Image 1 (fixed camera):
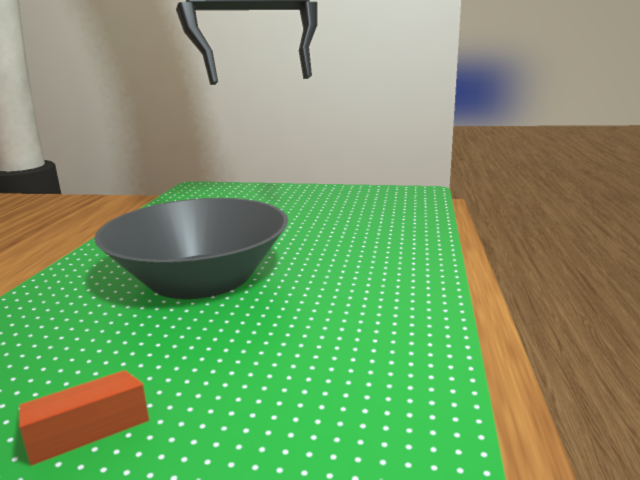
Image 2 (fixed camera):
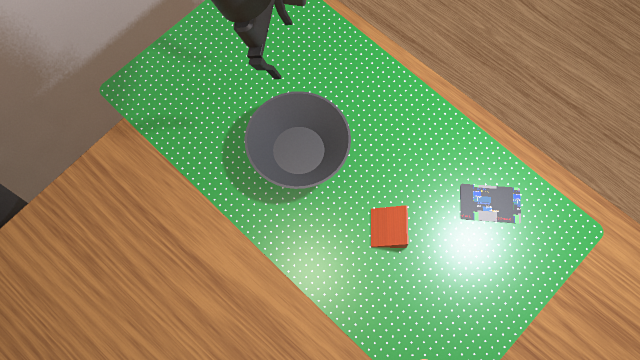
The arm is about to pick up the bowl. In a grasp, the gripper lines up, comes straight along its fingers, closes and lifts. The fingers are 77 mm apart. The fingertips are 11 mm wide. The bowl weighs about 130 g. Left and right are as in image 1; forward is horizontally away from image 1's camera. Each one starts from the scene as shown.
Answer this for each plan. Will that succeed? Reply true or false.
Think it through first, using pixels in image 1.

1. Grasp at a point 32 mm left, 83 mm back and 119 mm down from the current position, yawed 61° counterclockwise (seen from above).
Open fingertips: (207, 272) and (231, 234)
Their height above the table: 32 mm
Way in: a finger hits the bowl at (191, 260).
Answer: false

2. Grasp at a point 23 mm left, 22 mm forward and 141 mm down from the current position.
Open fingertips: (211, 238) and (287, 224)
Their height above the table: 10 mm
Way in: a finger hits the bowl at (198, 199).
Answer: false
